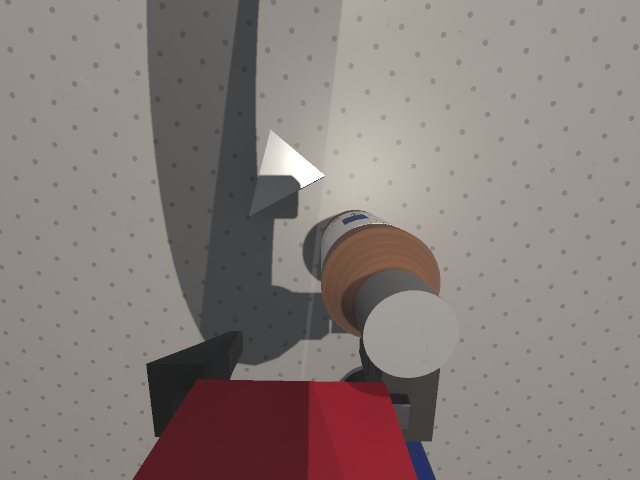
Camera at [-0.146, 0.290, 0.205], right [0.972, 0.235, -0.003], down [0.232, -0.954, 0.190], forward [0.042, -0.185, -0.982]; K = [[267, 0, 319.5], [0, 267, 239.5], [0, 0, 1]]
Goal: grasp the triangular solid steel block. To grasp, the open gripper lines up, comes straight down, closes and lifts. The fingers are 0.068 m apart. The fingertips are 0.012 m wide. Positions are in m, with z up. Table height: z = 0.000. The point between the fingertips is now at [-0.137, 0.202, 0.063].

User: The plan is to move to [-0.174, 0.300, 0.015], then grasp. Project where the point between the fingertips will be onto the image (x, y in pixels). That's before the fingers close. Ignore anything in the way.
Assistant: [284, 164]

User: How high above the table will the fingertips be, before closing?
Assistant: 0.015 m

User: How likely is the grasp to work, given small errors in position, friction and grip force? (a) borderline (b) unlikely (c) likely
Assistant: a

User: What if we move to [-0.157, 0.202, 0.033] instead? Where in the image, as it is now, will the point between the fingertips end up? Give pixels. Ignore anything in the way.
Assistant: [276, 310]

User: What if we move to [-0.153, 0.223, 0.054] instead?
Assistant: [283, 296]
